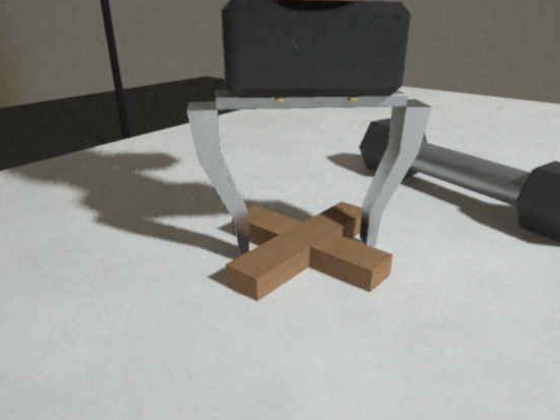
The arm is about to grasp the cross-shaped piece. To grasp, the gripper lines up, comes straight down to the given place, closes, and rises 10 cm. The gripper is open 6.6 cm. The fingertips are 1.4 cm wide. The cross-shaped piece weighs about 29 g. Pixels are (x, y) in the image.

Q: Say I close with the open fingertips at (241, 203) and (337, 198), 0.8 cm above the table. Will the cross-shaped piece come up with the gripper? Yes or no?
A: No
